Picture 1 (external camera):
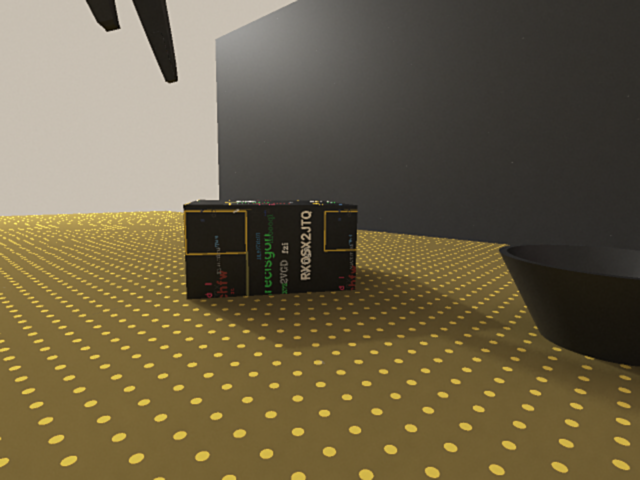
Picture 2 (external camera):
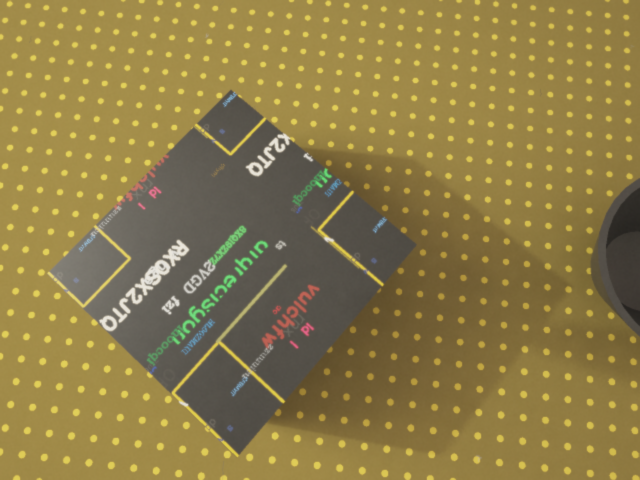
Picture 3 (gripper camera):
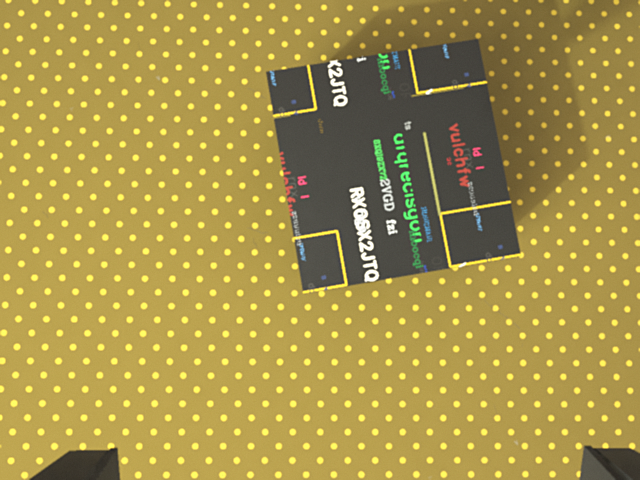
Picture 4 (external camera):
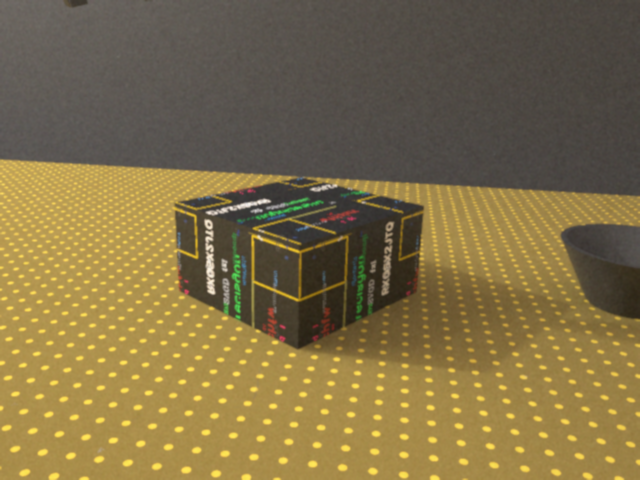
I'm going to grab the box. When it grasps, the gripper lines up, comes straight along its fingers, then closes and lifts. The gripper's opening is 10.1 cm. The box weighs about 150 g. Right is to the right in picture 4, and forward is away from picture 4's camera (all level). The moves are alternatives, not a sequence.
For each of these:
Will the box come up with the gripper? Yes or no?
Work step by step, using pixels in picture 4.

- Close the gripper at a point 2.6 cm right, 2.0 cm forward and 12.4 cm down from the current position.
Open fingertips: [153, 216] and [230, 263]
Their height above the table: 3.7 cm
Way in: clear.
The fingers overlap it by 1.8 cm from their tips.
They meet a corner or a slope.
That's too steep for friction to hold.
Answer: No

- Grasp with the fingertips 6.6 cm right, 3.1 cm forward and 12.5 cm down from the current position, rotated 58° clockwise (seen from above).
Open fingertips: [214, 261] and [292, 213]
Their height above the table: 3.6 cm
Way in: a finger hits the box at [280, 184].
Answer: No
